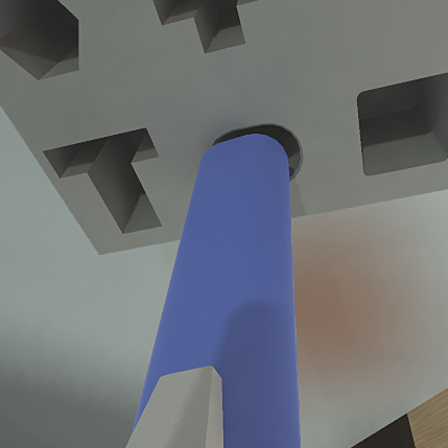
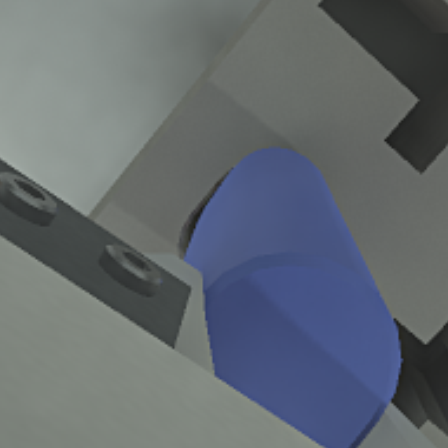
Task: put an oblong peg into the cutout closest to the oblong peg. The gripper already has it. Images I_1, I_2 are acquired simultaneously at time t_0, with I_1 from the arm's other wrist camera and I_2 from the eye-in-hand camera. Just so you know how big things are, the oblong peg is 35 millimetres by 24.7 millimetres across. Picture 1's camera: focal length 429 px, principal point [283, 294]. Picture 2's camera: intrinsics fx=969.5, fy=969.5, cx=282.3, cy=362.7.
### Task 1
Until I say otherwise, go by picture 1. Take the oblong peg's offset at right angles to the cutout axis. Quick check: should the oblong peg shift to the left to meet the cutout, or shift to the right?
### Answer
It should shift to the right.

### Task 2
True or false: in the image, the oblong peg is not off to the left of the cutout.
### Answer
False

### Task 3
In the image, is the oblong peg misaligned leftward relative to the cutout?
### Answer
Yes

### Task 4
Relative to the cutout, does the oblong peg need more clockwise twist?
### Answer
Yes.

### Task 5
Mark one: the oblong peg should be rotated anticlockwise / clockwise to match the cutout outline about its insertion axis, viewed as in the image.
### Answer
clockwise

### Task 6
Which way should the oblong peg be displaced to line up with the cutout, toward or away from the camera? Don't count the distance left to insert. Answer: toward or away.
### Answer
toward

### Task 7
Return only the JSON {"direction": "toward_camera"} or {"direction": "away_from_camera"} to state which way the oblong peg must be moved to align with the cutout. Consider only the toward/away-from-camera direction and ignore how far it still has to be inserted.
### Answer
{"direction": "toward_camera"}

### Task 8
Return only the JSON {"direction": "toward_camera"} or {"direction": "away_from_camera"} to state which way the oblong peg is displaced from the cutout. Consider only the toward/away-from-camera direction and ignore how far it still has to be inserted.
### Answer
{"direction": "away_from_camera"}
